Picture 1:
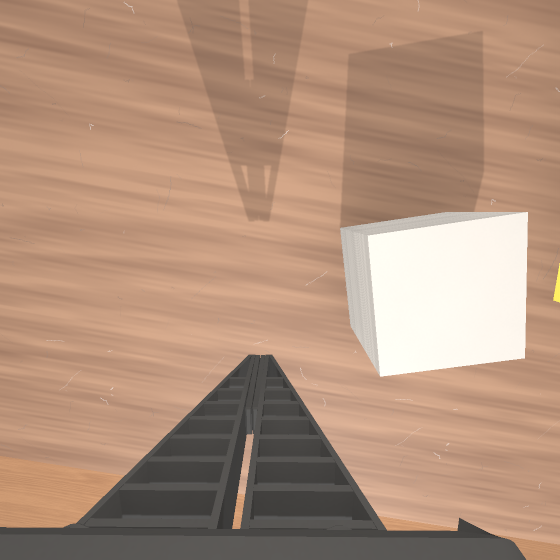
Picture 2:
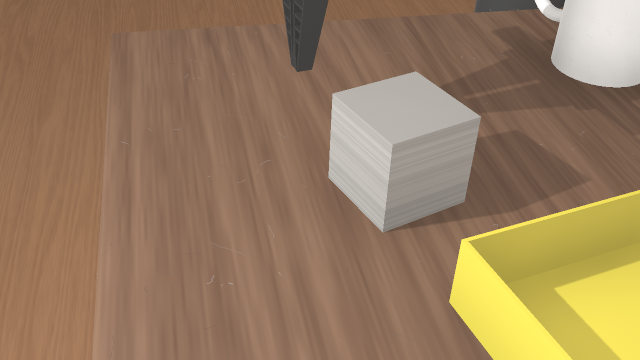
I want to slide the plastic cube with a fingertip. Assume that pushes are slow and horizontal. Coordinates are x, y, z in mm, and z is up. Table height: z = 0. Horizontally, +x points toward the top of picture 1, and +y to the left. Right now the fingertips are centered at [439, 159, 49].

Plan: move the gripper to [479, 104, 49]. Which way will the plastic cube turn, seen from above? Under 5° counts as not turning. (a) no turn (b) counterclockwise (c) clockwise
c

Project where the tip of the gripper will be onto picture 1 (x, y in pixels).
[398, 271]

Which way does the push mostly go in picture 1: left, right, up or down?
right
